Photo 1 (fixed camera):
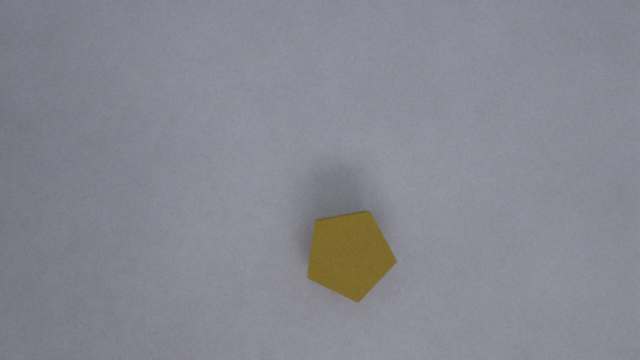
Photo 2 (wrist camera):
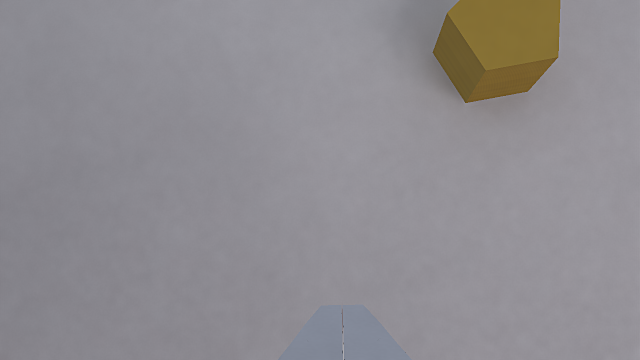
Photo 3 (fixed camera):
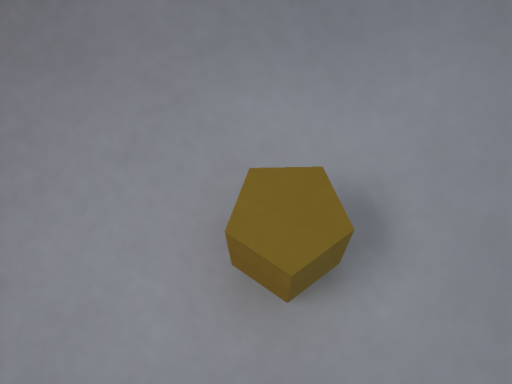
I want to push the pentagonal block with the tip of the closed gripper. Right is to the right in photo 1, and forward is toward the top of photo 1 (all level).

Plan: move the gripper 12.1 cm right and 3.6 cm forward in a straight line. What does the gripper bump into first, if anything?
Nothing
